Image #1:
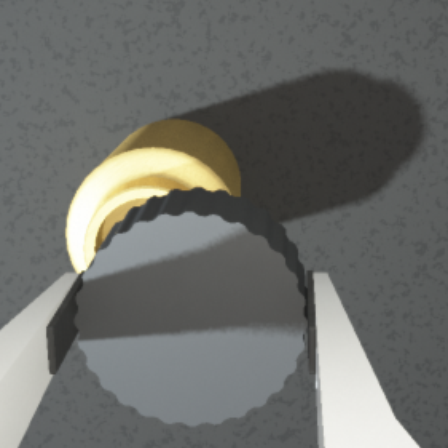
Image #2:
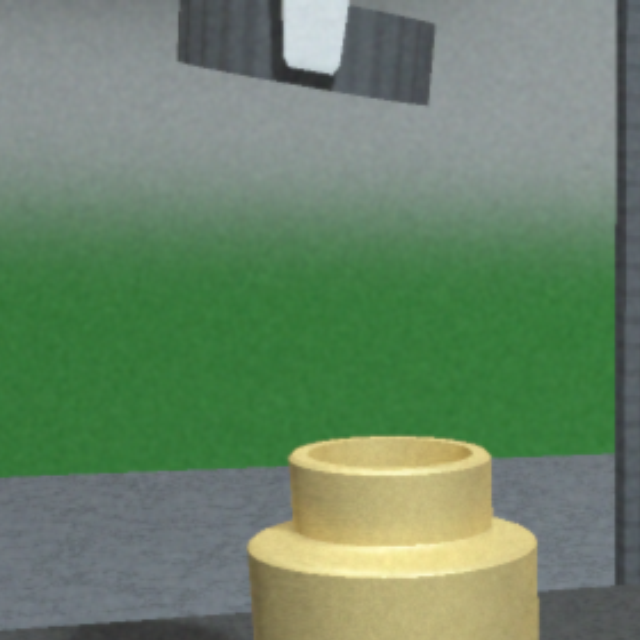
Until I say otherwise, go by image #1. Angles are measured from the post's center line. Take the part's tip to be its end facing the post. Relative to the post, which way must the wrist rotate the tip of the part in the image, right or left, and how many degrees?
Left, 2 degrees

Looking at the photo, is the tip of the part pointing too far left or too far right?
It's pointing too far right.

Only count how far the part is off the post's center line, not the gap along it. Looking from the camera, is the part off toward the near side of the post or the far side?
Near side

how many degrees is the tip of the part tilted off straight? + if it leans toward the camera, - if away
+8°

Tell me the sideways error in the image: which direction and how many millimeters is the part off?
Right, 16 mm

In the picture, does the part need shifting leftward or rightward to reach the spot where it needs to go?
It needs shifting leftward.
